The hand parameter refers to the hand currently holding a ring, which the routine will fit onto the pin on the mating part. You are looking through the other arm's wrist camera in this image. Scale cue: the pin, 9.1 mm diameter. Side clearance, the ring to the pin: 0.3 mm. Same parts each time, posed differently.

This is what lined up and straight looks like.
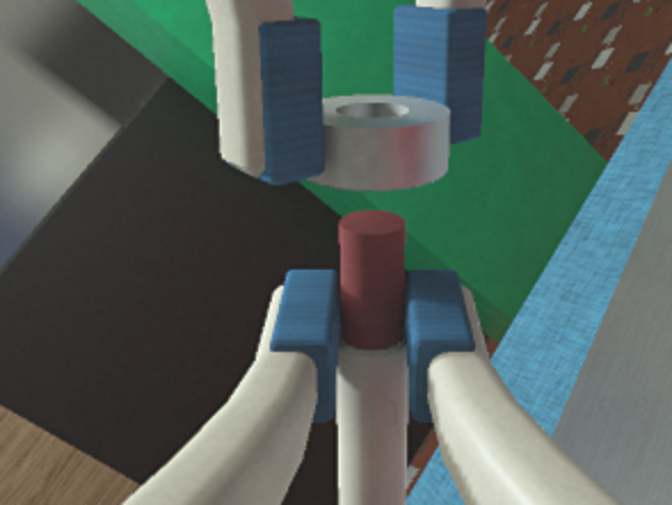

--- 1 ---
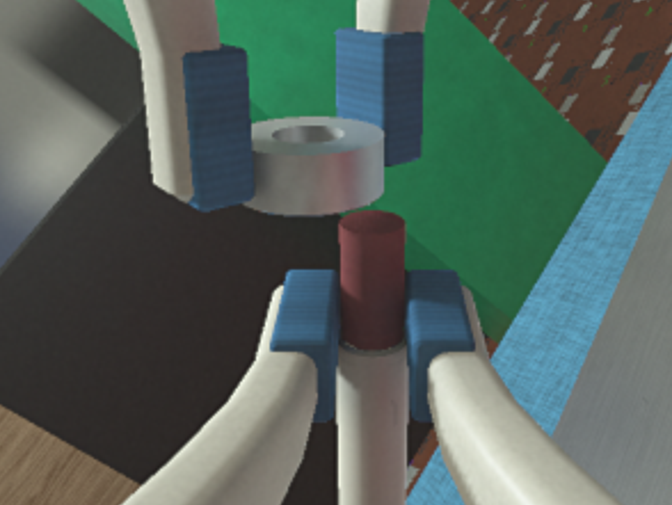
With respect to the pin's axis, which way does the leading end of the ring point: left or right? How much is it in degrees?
0°
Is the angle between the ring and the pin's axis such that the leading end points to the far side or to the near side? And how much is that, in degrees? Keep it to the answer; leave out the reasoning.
0°
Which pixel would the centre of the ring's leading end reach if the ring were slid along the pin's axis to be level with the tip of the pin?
(310, 221)
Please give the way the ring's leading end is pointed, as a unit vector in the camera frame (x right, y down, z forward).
[0.00, 0.96, 0.30]

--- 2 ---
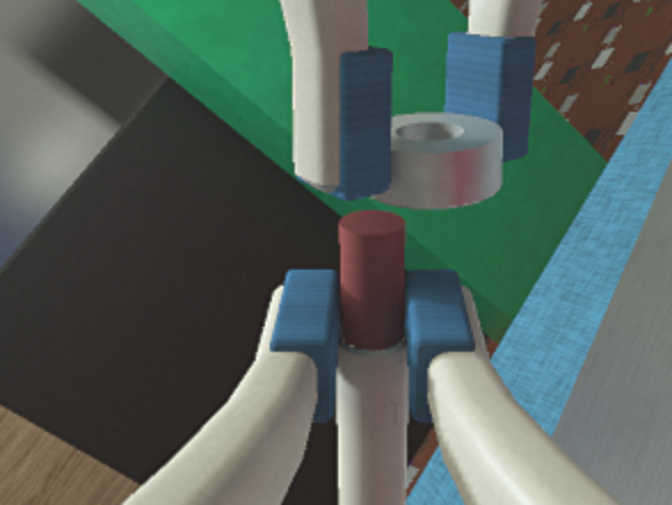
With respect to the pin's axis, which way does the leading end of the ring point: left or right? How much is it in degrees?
2° right
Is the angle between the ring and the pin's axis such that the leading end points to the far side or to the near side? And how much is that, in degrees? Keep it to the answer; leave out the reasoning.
2° to the far side
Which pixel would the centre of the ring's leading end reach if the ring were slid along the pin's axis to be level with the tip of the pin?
(429, 206)
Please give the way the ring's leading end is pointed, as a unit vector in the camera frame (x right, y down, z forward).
[0.04, 0.95, 0.32]

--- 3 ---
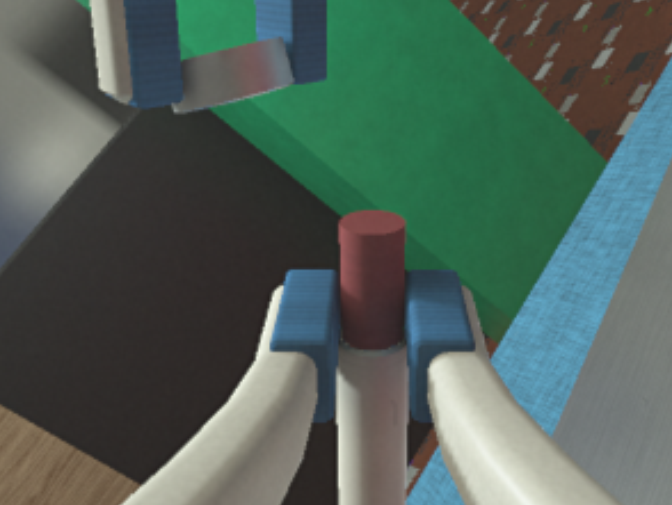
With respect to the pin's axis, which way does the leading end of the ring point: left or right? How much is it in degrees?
13° right
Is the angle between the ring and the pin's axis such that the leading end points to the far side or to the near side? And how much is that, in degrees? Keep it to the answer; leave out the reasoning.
7° to the near side
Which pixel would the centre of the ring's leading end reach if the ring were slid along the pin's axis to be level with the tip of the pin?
(239, 169)
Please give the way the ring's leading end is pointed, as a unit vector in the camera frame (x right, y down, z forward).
[0.24, 0.95, 0.19]

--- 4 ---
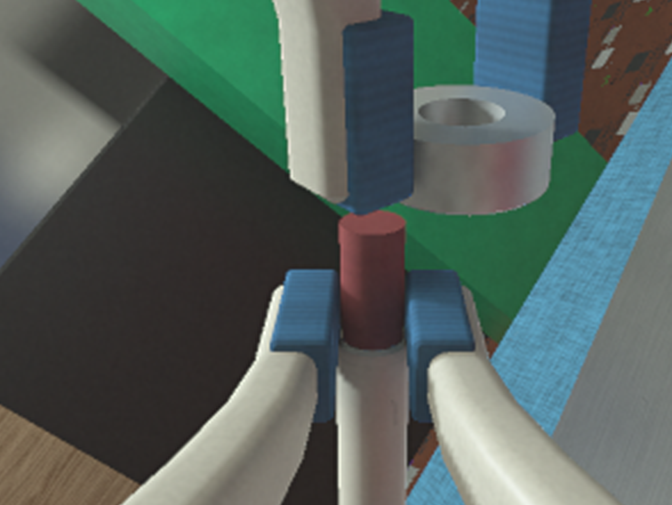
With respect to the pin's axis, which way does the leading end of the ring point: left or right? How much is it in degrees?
1° right
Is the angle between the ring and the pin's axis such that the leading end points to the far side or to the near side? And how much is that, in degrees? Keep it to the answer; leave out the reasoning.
6° to the far side
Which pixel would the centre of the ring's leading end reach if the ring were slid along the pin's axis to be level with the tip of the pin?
(455, 260)
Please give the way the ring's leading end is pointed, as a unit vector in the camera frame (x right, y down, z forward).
[0.02, 0.92, 0.40]

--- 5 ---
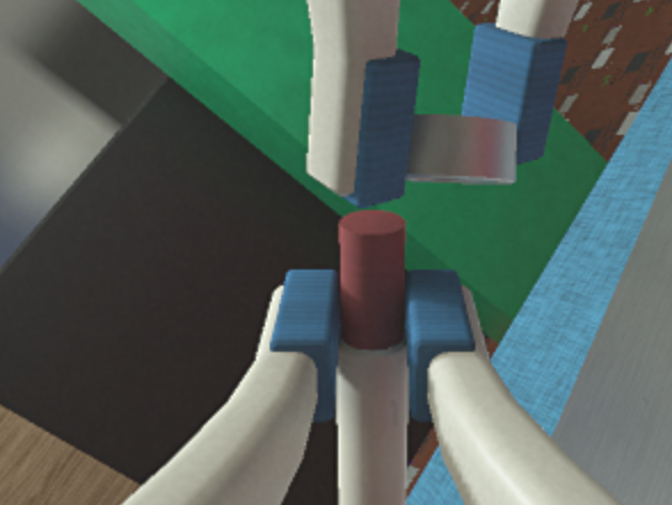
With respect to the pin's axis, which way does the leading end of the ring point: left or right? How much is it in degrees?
2° left
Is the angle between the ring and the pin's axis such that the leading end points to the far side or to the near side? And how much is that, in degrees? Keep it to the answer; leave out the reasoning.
20° to the near side
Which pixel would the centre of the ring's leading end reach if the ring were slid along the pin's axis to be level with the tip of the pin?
(439, 214)
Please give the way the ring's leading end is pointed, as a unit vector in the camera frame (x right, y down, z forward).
[-0.05, 1.00, -0.05]

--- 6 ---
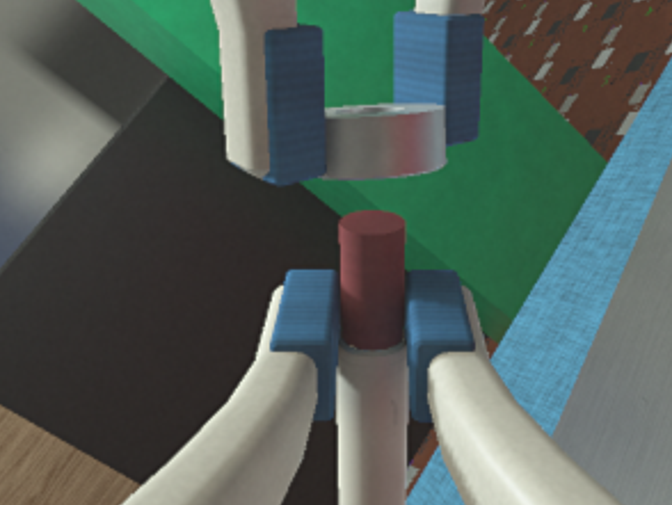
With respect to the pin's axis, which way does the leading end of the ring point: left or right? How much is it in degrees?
3° right
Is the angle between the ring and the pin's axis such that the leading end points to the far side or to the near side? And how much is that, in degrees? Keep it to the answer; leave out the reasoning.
8° to the near side
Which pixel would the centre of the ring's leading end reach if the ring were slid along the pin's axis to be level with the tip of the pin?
(373, 214)
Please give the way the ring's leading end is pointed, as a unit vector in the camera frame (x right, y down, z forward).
[0.05, 0.99, 0.16]

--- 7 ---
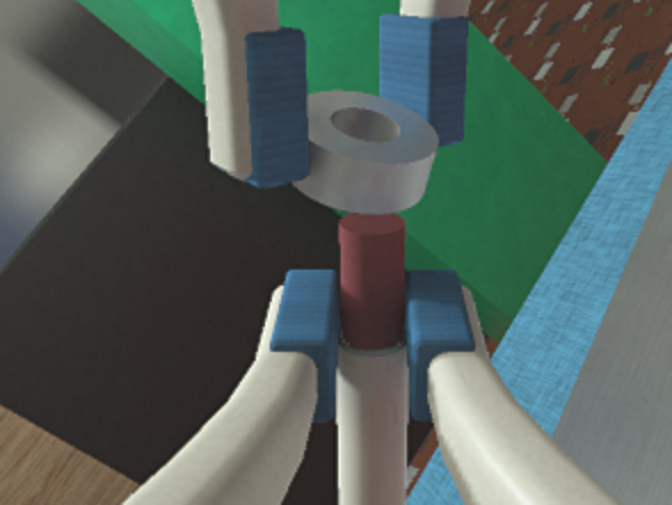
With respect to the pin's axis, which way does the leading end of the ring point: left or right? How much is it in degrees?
12° left
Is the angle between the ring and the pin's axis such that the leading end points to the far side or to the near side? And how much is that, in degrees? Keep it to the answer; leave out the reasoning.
13° to the far side
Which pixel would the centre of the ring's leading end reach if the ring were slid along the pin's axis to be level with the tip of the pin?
(354, 212)
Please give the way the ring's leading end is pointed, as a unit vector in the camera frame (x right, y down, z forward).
[-0.21, 0.85, 0.49]
